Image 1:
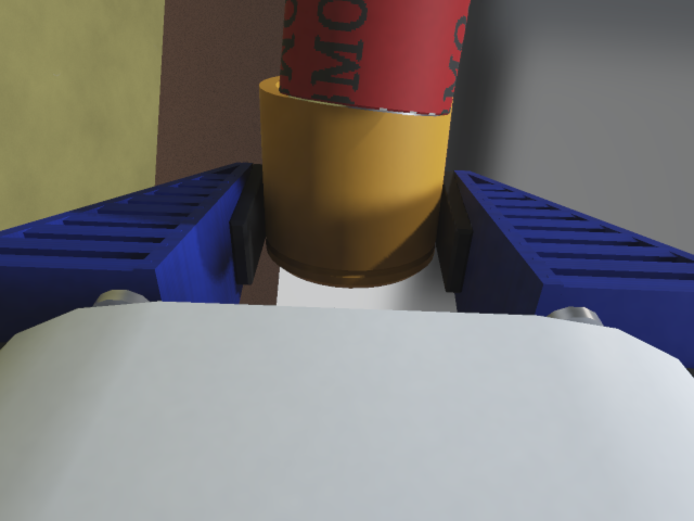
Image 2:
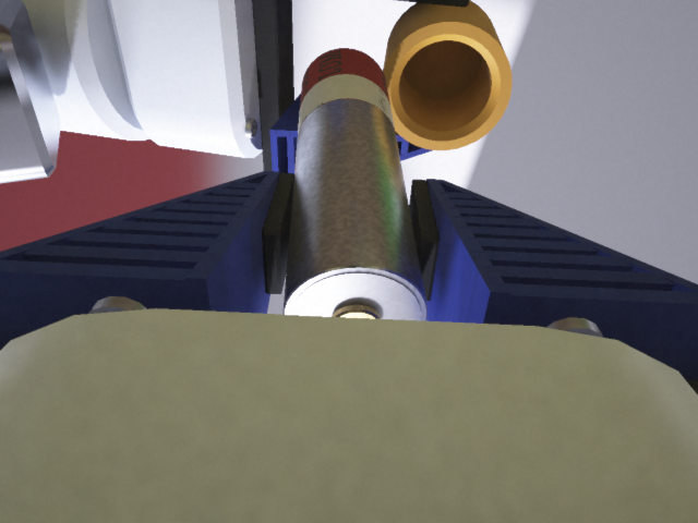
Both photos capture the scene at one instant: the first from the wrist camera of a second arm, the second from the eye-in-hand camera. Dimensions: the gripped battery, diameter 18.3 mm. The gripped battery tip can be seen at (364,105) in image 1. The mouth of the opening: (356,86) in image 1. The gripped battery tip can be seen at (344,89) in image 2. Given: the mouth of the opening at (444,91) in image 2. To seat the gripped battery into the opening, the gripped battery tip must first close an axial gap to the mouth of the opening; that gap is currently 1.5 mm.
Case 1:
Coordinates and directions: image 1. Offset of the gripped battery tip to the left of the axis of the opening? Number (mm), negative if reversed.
-1.0
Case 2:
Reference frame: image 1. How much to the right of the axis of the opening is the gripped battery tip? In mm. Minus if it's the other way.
1.0
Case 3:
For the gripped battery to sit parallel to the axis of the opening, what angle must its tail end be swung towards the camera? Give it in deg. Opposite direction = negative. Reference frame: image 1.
8
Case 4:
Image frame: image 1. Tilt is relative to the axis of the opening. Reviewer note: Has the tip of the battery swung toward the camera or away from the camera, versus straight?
The tip has swung 8° toward the camera.
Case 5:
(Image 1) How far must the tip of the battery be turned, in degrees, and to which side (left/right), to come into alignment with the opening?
5 degrees, right
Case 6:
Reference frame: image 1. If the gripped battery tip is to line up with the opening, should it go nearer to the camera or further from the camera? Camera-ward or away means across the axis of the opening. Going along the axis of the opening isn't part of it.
Further
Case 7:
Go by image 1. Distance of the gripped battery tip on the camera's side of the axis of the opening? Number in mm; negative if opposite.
21.5
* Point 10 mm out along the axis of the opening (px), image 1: (359,9)
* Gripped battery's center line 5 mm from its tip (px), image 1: (370,55)
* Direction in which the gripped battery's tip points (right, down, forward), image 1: [-0.12, 0.93, 0.33]
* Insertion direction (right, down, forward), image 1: [-0.03, 0.89, 0.46]
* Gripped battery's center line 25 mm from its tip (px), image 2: (347,151)
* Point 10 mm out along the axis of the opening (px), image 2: (446,108)
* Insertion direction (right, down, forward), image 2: [0.10, -0.61, 0.78]
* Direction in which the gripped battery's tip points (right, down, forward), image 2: [-0.03, -0.68, 0.73]
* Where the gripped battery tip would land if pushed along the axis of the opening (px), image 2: (344,87)
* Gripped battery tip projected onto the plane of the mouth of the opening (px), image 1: (363,119)
